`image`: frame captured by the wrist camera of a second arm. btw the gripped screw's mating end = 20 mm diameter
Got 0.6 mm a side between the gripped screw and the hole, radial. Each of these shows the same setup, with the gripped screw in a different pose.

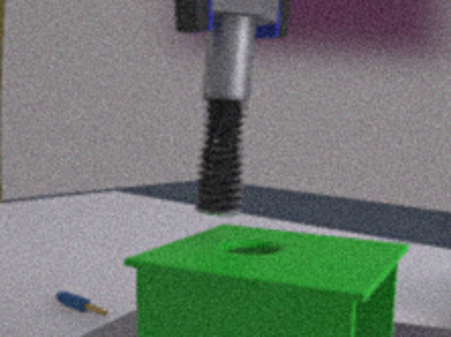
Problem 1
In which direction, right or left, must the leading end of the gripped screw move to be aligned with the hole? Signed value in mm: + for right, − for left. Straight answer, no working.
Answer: 13.6

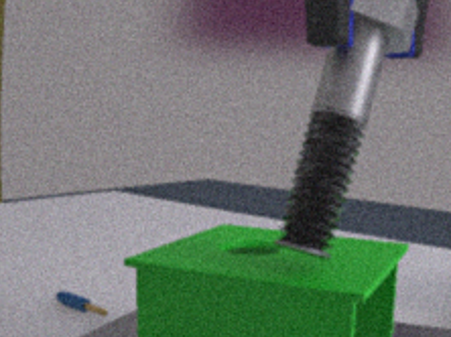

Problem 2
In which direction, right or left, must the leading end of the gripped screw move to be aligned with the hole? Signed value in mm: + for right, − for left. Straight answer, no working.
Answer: -17.3

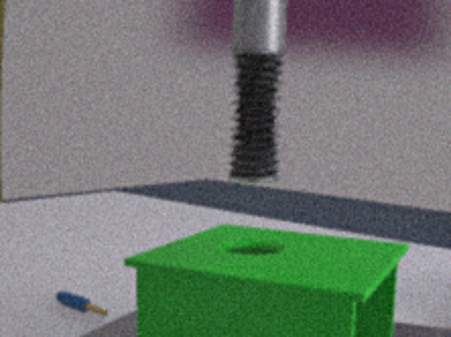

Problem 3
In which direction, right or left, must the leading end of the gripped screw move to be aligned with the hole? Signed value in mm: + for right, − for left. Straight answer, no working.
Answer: 0.0
